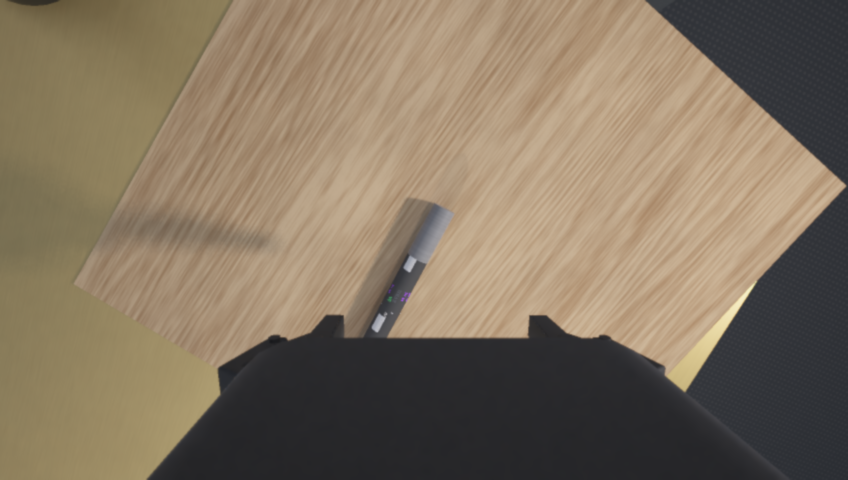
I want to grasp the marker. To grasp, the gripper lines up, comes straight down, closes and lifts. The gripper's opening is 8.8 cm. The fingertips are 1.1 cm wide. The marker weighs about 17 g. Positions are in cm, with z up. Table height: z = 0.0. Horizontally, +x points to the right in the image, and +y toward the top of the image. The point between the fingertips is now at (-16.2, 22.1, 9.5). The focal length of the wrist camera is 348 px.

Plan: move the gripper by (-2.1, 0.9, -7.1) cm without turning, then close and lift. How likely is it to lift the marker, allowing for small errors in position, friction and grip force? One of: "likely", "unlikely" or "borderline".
unlikely
